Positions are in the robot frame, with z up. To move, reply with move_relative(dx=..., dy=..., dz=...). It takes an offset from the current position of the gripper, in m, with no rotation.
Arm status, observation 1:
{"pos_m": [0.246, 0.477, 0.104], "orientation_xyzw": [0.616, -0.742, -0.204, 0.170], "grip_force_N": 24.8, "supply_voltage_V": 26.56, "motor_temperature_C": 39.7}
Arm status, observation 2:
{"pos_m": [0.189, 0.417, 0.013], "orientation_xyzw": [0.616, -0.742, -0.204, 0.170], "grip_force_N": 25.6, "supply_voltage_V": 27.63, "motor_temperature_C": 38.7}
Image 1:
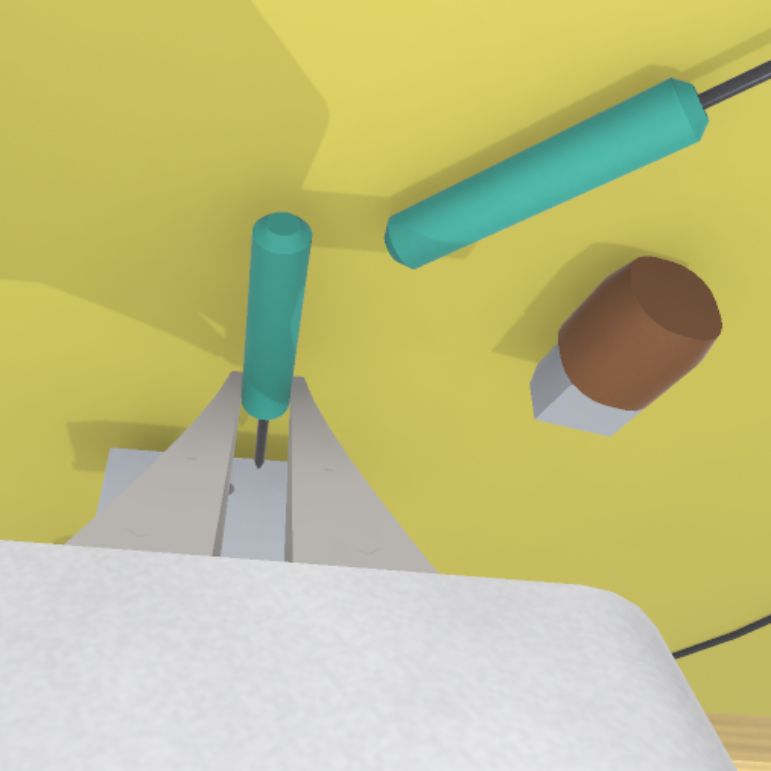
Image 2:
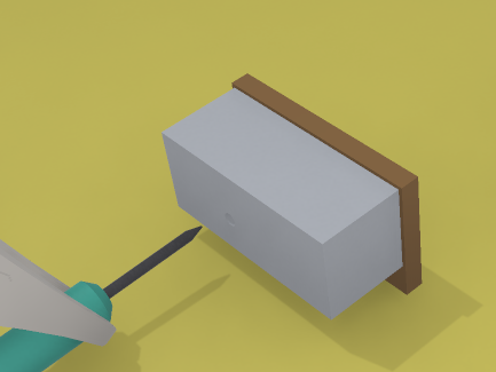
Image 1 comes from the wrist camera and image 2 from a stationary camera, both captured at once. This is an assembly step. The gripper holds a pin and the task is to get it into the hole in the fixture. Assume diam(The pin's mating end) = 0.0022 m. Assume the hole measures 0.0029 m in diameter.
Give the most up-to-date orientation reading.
[0.616, -0.742, -0.204, 0.170]
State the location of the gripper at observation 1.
[0.246, 0.477, 0.104]
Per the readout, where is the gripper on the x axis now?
0.189 m
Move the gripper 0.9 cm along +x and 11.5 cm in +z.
move_relative(dx=0.009, dy=0.000, dz=0.115)
